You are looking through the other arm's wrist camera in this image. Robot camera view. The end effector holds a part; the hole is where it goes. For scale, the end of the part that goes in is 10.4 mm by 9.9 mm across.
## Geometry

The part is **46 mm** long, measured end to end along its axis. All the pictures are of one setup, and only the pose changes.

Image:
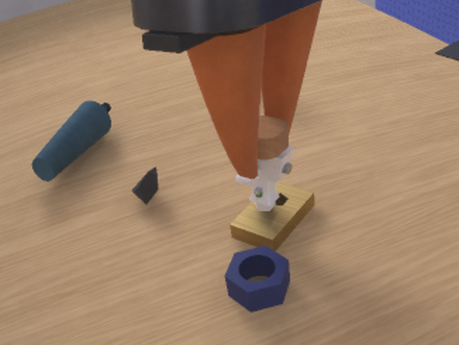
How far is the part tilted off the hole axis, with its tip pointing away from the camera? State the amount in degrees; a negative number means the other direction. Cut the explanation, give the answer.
-3
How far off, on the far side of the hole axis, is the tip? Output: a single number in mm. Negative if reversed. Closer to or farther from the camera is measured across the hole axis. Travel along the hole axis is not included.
-5.6
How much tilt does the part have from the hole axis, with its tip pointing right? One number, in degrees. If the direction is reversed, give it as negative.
-2
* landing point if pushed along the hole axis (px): (264, 207)

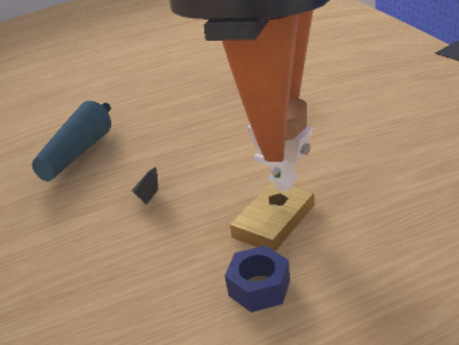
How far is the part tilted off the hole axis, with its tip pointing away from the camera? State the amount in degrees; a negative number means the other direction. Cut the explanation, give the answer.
0
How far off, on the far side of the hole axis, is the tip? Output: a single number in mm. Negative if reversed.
-2.2
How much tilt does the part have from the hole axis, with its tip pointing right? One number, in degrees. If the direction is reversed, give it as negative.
0
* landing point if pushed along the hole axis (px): (284, 201)

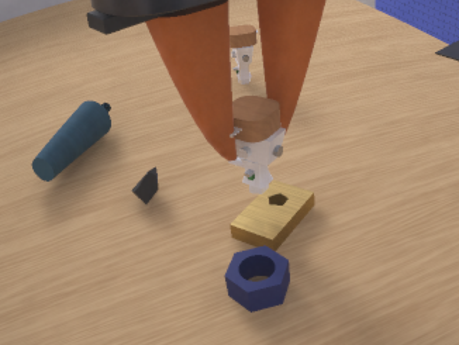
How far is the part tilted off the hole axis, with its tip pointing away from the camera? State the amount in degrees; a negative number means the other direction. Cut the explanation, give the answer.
0
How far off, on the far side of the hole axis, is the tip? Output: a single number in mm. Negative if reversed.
-5.6
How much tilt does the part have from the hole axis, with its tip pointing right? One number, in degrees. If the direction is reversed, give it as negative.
0
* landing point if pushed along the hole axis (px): (260, 207)

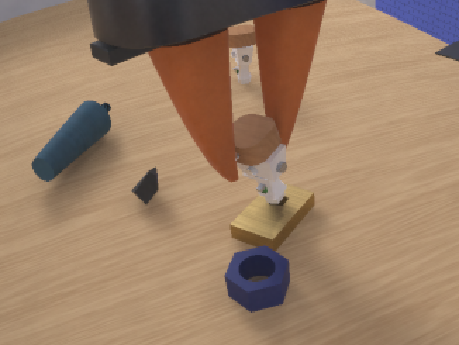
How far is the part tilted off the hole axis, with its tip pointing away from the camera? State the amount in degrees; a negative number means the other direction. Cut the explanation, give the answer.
7
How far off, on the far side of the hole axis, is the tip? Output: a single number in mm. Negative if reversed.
-1.1
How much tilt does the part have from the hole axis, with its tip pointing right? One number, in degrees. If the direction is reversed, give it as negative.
14
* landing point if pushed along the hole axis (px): (275, 200)

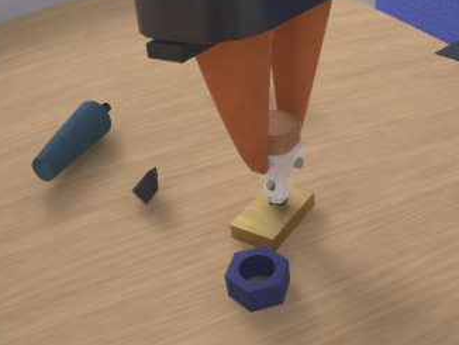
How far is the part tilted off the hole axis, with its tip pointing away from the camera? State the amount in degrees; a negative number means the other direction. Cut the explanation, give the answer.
0
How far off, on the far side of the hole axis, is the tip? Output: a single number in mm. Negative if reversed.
0.0
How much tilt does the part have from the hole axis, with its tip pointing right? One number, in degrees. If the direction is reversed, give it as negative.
0
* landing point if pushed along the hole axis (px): (278, 199)
